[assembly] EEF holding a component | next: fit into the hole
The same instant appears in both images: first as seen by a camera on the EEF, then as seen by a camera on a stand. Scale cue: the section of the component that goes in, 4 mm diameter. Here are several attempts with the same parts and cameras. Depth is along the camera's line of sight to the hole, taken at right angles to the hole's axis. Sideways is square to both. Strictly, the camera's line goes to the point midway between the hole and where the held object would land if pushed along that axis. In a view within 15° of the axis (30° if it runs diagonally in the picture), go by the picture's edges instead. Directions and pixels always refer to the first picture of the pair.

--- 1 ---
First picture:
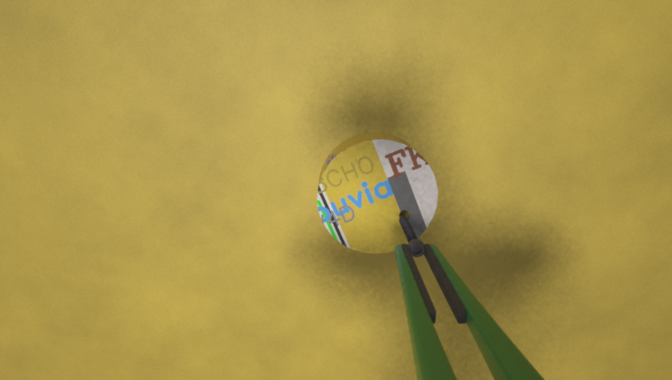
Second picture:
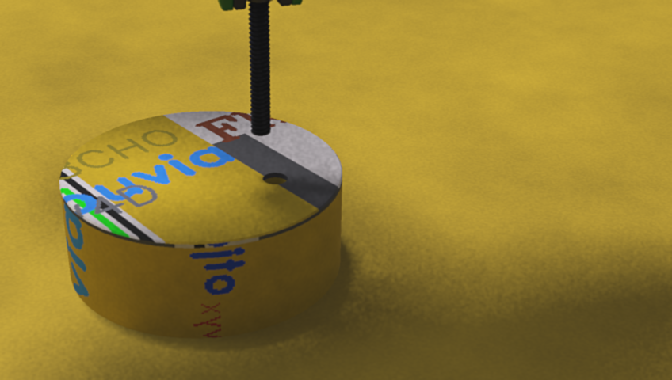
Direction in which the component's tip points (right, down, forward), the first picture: [0.00, -0.30, 0.96]

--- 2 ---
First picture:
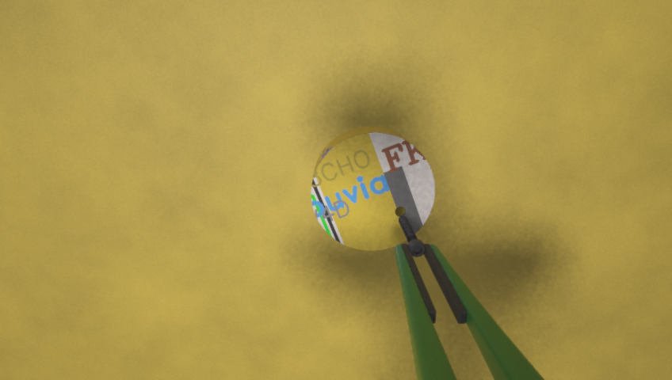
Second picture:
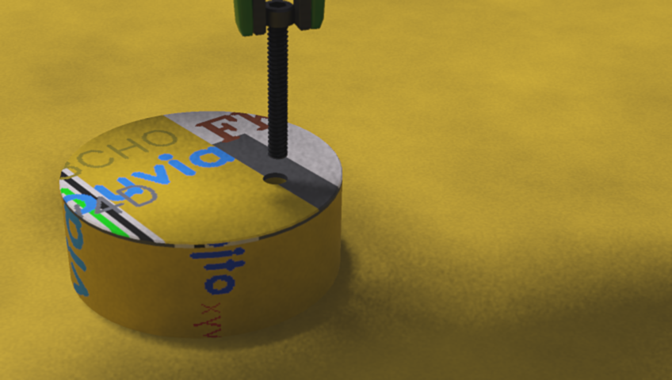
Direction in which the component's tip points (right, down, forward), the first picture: [-0.01, -0.30, 0.96]

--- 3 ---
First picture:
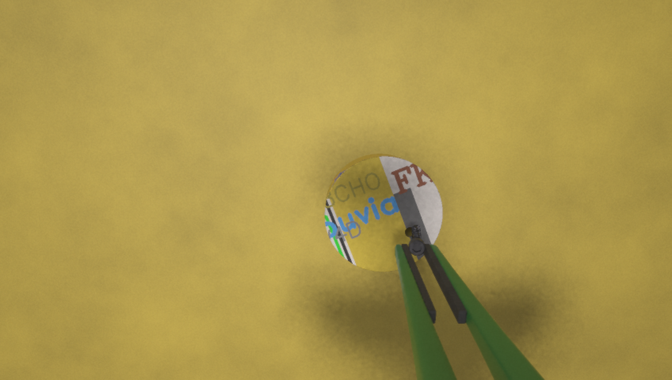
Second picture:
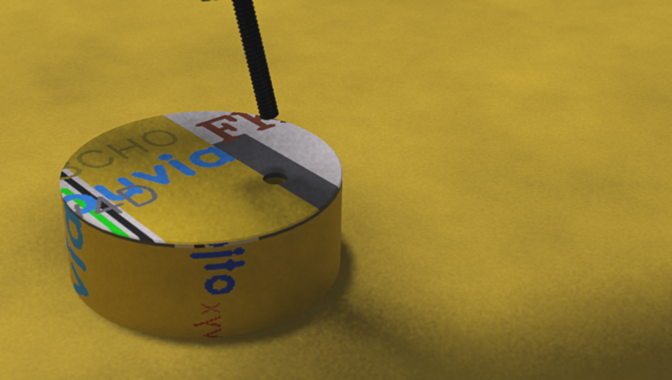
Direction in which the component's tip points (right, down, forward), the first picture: [0.20, -0.14, 0.97]
